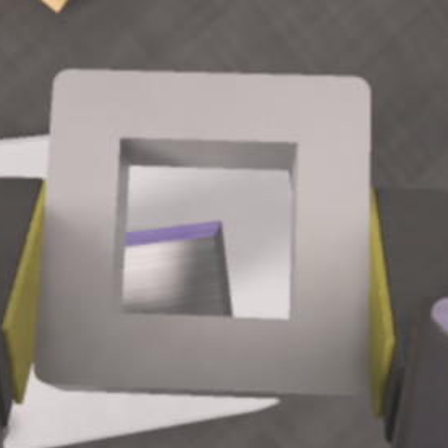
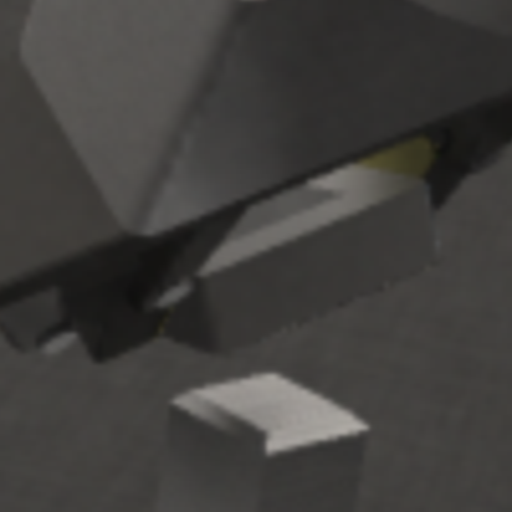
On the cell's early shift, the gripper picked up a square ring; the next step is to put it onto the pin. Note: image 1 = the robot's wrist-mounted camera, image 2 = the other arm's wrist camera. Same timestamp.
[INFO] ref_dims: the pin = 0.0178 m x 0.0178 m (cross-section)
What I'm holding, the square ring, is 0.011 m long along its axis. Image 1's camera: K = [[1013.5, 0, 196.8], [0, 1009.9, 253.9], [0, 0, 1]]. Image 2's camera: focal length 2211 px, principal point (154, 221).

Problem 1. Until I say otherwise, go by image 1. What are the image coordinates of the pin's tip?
(166, 298)
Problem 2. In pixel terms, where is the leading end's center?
(207, 247)
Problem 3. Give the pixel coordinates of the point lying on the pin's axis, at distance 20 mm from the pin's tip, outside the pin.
(210, 309)
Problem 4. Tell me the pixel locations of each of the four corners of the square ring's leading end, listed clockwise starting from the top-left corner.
(69, 103), (358, 110), (355, 402), (49, 390)
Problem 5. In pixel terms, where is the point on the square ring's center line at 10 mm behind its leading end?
(205, 227)
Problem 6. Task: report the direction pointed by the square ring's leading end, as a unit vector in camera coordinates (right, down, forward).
[0.03, 0.20, 0.98]
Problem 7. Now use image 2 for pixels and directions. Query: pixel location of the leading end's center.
(265, 287)
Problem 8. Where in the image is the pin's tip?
(270, 401)
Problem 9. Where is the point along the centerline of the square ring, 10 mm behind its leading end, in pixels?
(246, 213)
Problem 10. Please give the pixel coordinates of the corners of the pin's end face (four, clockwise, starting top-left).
(191, 390), (273, 373), (350, 412), (268, 432)
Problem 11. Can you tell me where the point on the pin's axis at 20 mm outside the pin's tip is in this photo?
(292, 252)
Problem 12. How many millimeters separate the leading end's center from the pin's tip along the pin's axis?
12.9 mm
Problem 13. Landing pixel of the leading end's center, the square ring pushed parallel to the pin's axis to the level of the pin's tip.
(251, 380)
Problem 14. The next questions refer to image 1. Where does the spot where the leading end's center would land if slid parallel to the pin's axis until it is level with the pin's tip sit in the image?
(179, 246)
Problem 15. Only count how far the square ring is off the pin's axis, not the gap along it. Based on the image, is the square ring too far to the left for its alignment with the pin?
No
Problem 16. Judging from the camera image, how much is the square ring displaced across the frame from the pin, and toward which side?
1.7 mm toward the right
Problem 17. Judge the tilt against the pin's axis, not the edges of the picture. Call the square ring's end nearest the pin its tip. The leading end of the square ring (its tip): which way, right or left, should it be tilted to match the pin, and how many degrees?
Left, 17°
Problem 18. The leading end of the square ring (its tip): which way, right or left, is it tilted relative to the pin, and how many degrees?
Right, 17°
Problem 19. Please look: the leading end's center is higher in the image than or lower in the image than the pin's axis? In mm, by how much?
higher, 6.6 mm
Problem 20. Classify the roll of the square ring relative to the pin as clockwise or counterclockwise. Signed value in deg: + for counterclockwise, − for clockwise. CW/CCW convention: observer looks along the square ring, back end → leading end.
-11
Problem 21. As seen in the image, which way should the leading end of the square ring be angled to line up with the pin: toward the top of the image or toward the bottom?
top
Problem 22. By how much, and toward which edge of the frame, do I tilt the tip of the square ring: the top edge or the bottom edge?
12° toward the top edge
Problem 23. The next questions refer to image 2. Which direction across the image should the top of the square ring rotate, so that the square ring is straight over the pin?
Right
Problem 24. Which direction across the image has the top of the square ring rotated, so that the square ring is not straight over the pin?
Left
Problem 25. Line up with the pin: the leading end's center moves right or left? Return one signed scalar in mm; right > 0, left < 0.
2.8
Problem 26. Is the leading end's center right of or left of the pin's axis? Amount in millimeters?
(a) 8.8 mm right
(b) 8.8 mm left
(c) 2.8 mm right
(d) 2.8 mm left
d
